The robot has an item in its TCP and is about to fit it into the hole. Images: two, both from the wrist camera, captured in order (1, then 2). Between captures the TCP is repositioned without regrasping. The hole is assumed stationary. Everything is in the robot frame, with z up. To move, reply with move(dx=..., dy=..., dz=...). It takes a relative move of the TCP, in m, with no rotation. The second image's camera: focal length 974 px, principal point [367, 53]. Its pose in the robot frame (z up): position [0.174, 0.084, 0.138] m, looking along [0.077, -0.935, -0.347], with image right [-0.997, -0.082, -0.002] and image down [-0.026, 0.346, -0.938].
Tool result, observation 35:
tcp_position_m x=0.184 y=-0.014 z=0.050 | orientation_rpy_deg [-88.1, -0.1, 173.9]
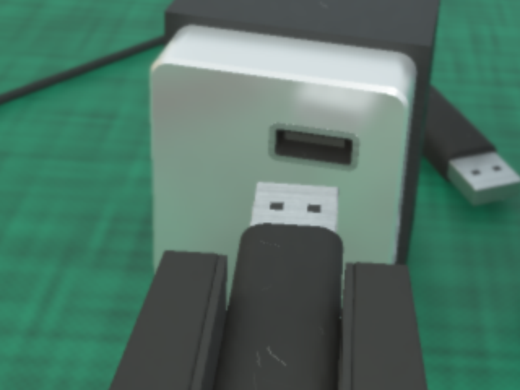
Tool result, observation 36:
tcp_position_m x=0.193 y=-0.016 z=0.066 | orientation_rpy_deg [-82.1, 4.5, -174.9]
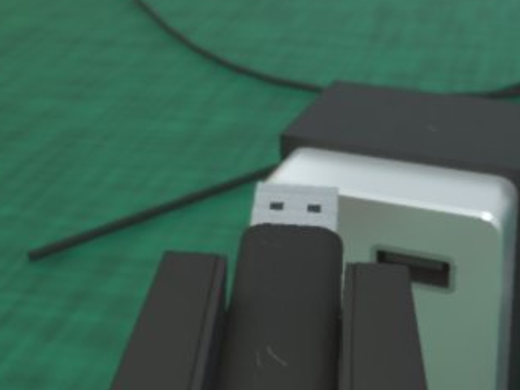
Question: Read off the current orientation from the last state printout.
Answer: [-82.1, 4.5, -174.9]
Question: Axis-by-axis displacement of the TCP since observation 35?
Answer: x=0.009 y=-0.002 z=0.016
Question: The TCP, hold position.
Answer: move(dx=0.000, dy=0.000, dz=0.000)
